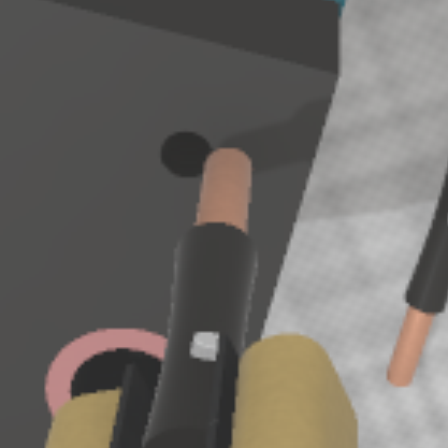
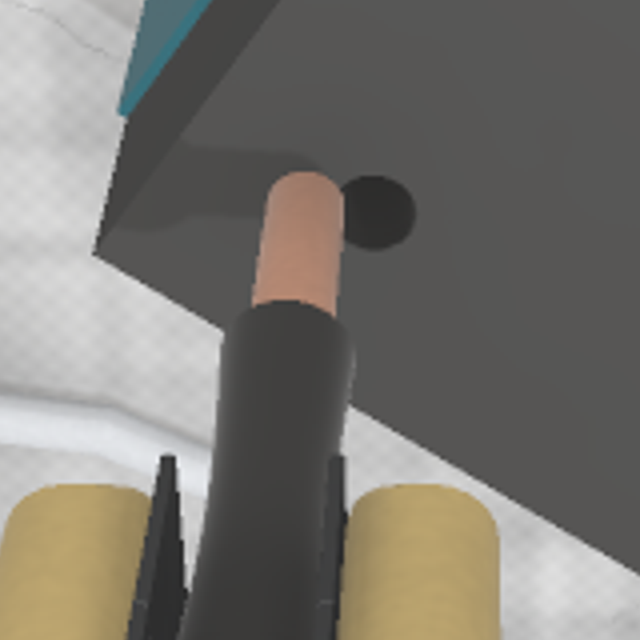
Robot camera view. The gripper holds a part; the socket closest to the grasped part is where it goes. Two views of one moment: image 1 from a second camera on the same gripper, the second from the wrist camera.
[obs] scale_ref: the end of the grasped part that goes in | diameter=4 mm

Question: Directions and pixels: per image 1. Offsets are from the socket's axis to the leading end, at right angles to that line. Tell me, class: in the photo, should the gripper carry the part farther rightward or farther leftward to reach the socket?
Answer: It should carry it farther leftward.
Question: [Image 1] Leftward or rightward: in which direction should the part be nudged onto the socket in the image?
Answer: Leftward
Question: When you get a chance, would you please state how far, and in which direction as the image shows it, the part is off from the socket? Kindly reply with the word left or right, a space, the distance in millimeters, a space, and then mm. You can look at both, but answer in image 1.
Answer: right 3.6 mm
